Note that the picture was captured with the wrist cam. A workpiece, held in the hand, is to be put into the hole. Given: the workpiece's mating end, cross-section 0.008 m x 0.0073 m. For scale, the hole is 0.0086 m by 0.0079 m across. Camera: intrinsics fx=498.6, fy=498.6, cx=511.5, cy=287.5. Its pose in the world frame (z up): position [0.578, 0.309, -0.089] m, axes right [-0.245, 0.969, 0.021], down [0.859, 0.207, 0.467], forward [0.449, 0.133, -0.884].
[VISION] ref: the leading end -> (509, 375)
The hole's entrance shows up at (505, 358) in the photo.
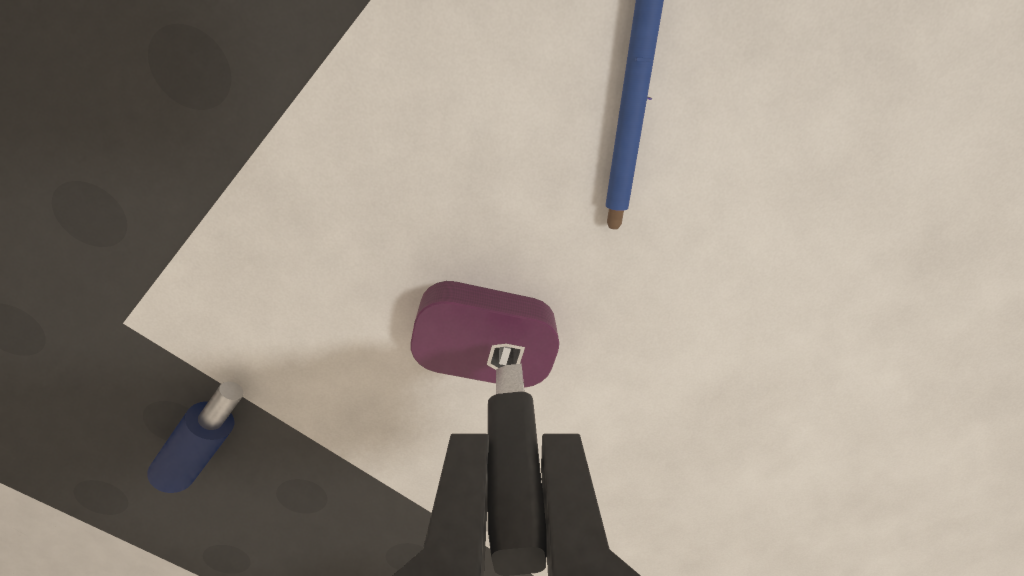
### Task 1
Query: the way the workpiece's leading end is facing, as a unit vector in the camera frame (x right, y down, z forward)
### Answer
[-0.04, -0.54, 0.84]

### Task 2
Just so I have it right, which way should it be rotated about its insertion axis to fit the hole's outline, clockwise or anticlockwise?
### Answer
Clockwise

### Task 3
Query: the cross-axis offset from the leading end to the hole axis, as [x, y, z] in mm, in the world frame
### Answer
[3.8, -0.3, 0.0]

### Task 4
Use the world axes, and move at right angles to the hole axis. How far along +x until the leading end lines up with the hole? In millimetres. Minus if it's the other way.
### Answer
4

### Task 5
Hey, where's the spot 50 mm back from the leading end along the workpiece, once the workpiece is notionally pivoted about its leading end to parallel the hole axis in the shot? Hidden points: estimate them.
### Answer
(514, 535)

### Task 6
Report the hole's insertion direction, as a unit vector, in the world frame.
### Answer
[0.00, 0.00, -1.00]

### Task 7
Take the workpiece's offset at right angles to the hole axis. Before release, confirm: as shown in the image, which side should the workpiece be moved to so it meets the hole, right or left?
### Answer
Left

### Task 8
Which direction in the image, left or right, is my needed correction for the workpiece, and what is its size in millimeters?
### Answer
Left, 1 mm

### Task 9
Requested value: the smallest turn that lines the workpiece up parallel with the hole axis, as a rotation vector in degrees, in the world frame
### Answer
[2, -5, 0]

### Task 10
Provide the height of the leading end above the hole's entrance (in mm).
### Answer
13 mm

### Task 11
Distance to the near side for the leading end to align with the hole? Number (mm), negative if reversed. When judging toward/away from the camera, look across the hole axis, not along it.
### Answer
-4

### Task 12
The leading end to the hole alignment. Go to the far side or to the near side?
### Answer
Far side

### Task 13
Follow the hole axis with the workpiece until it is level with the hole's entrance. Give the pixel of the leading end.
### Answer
(509, 348)

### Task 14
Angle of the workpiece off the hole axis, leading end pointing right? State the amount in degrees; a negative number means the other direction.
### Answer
-0.9

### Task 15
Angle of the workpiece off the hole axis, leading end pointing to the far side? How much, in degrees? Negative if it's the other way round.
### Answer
-5.1

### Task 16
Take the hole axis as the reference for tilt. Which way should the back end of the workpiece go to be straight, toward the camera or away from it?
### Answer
Toward the camera, by 5.1°.
